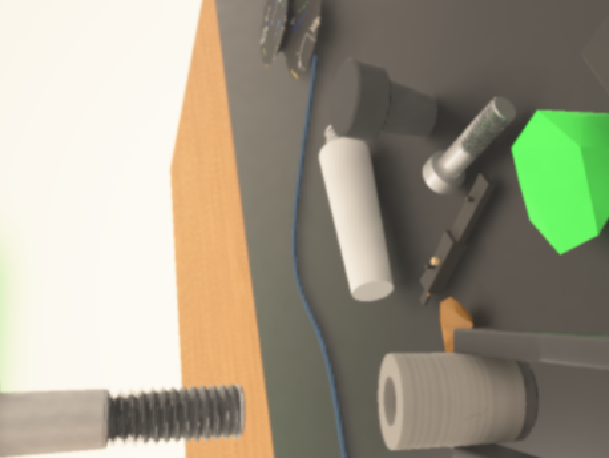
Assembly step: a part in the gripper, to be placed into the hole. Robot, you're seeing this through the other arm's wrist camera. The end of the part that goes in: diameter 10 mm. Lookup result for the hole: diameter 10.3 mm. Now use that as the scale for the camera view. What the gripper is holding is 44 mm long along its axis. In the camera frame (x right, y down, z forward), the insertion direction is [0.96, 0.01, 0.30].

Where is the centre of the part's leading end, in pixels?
(239, 410)

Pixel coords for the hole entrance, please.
(389, 401)

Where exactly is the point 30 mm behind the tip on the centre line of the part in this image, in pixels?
(40, 422)

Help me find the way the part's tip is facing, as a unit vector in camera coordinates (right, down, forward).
[0.88, 0.03, 0.48]

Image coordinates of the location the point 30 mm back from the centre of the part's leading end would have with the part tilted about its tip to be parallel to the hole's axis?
(48, 418)

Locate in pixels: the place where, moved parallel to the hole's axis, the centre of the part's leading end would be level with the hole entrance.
(400, 403)

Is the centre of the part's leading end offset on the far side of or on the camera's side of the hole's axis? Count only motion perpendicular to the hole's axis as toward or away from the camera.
Camera's side

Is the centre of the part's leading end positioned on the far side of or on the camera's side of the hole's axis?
Camera's side

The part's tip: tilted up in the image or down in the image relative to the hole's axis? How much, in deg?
Up, 1 deg

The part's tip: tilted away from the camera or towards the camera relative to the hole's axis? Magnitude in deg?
Away, 12 deg
